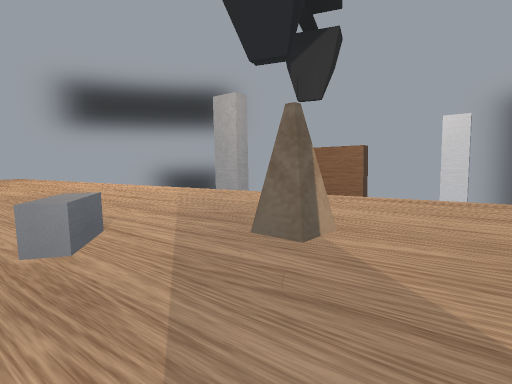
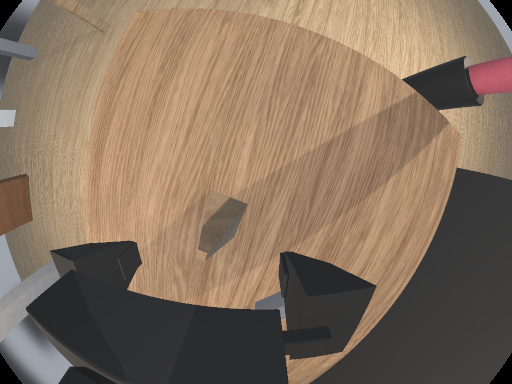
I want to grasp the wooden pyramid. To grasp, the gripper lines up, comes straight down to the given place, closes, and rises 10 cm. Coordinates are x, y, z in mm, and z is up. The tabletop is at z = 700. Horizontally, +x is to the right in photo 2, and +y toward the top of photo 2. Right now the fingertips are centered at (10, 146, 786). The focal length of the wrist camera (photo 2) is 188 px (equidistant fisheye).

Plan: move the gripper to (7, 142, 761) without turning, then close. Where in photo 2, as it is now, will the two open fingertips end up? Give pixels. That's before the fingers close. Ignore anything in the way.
(153, 241) and (269, 248)

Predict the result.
It's held firmly, and lifts cleanly.
